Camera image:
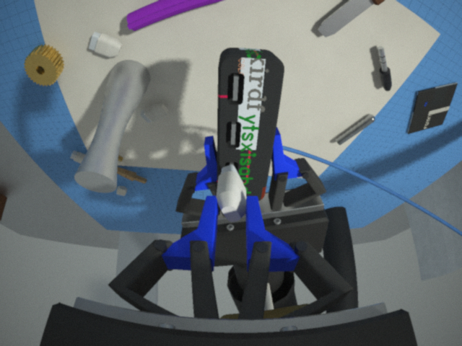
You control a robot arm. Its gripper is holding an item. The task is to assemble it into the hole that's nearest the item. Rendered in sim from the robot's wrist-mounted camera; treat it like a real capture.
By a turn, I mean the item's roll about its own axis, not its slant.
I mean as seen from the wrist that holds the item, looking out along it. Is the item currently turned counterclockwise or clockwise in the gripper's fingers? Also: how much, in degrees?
23 degrees counterclockwise
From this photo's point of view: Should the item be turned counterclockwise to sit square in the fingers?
no
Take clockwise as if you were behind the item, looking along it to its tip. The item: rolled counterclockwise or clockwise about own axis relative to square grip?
counterclockwise
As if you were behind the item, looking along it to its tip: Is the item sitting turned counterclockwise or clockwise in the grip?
counterclockwise
